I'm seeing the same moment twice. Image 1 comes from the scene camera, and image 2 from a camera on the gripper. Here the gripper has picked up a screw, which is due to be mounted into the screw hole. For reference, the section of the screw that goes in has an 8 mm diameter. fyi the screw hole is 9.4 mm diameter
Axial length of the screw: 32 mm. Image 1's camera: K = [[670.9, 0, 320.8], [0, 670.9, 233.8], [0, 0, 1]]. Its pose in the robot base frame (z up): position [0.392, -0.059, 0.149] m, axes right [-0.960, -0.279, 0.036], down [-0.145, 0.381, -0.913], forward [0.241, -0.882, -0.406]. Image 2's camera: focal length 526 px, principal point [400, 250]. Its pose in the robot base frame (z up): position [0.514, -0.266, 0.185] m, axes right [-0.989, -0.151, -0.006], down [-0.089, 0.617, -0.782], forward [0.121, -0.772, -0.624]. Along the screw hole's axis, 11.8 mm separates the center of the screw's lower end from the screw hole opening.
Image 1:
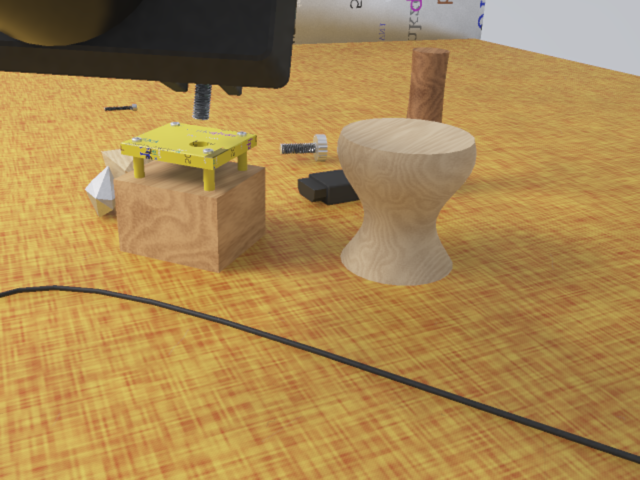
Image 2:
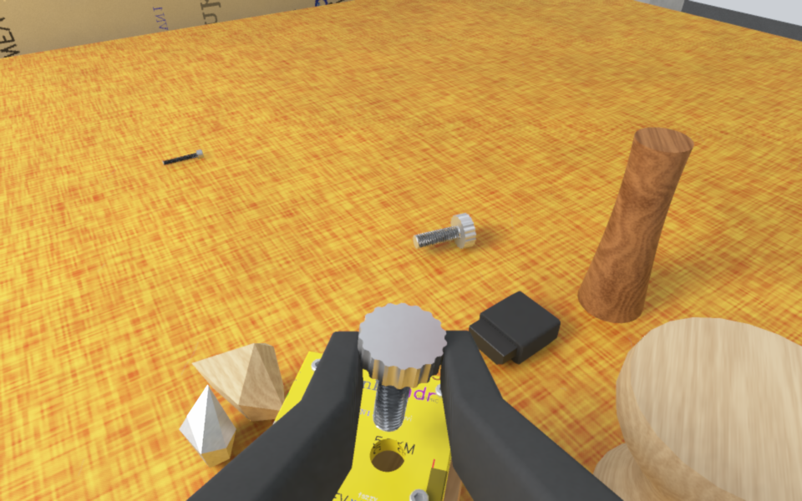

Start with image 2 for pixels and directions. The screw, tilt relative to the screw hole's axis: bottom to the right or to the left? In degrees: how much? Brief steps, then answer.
Bottom at [388, 418]
30 mm back along its center line: [402, 339]
If it were straight, that would be at [385, 338]
The difference has a component of 17.1 px to the right
At about 4.6 px/mm, that's 17.1 / 4.6 = 3.7 mm
Its top leans asin(3.7 / 30) = 7° that way, so its bottom points to the left
=> Left, 7 degrees
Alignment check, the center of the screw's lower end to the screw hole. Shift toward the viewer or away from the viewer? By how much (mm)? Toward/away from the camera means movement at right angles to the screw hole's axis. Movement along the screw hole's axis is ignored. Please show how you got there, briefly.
Image 2: bottom at [388, 418], screw hole at [387, 455]
Image 1: bottom at [200, 118], screw hole at [199, 144]
Let g be the gap along the axis, d the offset away from image 2's camera, and s the offset to the right in image 2
s ≈ 0.5 mm
In image 2 it looks 8.5 mm out along the axis: 0.5 g + 0.86 d = 8.5
In image 1 it looks 12.1 mm out along the axis: 0.96 g + 0.27 d - 0.07 s = 12.1
Solving: g = 11.8 mm, d = 3.0 mm
=> Toward, 3.0 mm
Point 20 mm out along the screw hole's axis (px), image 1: [197, 102]
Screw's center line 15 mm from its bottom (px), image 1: [203, 86]
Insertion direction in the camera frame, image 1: [-0.04, 0.91, 0.41]
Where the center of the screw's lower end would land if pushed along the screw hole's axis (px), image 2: [389, 444]
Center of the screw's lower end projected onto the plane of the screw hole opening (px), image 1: [201, 142]
